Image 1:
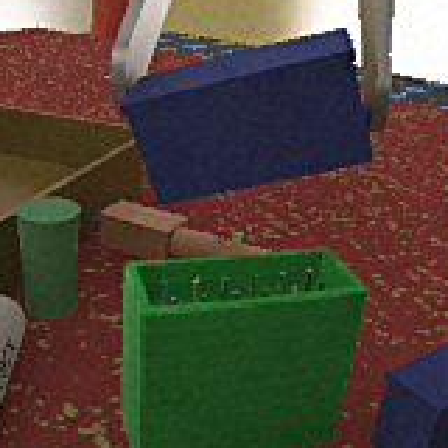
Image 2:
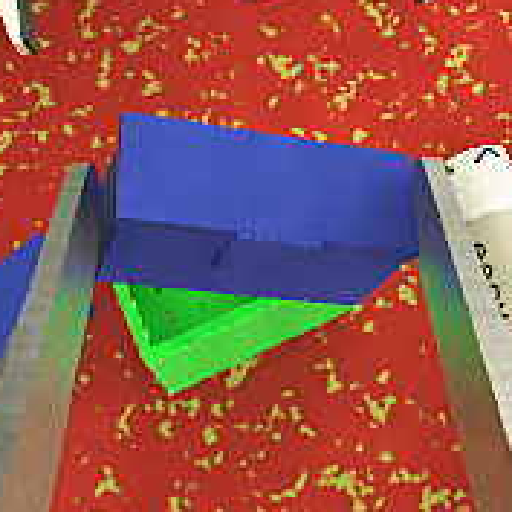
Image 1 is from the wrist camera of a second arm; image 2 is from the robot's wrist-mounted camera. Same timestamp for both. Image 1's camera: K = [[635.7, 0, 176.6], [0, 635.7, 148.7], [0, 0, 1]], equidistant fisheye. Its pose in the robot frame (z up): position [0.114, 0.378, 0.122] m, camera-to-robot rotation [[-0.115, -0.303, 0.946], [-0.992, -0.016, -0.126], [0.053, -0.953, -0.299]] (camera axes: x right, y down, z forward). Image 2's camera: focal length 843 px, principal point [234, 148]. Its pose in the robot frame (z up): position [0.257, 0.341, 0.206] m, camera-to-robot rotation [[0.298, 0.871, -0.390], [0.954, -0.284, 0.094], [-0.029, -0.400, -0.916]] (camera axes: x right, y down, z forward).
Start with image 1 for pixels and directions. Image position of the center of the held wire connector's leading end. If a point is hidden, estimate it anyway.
[265, 166]
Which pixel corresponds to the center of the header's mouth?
[246, 277]
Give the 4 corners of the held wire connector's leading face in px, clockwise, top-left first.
[172, 170], [365, 128], [374, 161], [159, 206]
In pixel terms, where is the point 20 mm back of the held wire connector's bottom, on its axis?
[236, 65]
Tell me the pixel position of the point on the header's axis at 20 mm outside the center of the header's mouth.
[256, 178]
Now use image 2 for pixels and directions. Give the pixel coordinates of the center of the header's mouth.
[240, 258]
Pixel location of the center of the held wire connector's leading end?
[229, 248]
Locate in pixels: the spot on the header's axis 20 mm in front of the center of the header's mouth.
[237, 221]
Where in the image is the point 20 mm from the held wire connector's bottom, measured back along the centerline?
[275, 183]
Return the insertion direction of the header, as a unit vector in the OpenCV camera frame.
[0.03, 0.40, 0.92]
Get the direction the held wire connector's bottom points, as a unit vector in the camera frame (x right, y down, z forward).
[-0.30, 0.51, 0.81]
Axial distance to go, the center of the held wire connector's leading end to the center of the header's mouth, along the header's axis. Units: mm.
20.8 mm
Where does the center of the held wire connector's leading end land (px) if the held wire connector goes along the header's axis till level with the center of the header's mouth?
[233, 284]
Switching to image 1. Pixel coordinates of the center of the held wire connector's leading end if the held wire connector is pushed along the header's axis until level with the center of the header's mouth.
[254, 267]
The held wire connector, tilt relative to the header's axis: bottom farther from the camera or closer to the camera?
farther
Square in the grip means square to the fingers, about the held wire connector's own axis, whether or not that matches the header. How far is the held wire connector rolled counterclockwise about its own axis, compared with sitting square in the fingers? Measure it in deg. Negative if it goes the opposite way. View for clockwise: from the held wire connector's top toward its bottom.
1
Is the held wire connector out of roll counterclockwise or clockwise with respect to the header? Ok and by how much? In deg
clockwise, 24°
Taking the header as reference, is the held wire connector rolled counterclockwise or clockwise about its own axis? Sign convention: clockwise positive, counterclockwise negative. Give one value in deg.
24
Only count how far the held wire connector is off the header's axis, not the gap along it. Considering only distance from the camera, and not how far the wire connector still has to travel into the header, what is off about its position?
It is too far from the camera
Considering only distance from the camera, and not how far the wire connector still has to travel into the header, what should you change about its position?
Move it closer to the camera
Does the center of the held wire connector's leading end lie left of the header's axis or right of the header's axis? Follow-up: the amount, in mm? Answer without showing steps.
right, 1.4 mm
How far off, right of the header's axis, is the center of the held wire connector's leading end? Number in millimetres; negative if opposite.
1.4
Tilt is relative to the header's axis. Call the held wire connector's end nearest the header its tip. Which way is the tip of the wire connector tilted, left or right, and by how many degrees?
Right, 19 degrees
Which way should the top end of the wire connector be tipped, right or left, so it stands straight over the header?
It should be tipped right.
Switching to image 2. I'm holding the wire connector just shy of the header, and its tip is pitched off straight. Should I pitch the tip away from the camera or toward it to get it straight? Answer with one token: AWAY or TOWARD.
AWAY
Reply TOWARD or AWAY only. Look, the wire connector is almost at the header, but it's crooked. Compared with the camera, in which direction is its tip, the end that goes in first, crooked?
TOWARD
